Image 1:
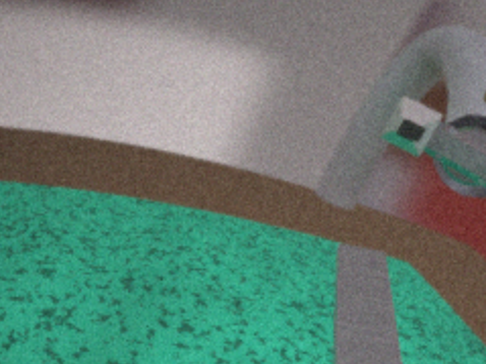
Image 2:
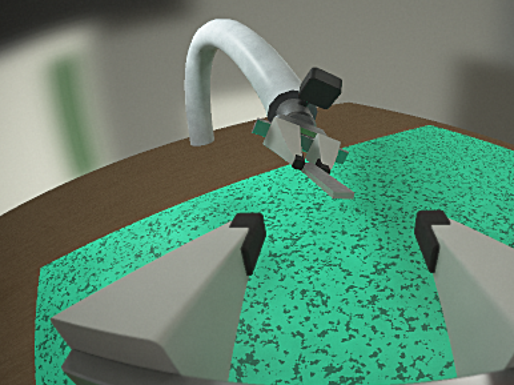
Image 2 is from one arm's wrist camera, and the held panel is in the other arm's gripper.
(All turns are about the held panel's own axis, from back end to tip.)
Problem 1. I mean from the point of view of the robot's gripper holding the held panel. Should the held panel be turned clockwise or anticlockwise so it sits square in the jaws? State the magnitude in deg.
anticlockwise, 14 degrees
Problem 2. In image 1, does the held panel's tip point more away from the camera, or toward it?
away
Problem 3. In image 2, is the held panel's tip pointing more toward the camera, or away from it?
toward
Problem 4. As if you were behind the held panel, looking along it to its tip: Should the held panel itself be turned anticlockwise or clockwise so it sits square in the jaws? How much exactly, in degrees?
anticlockwise, 14 degrees
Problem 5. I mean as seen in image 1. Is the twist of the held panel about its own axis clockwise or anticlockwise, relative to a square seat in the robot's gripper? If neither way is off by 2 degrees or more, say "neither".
clockwise
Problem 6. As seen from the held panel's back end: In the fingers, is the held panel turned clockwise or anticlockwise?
clockwise
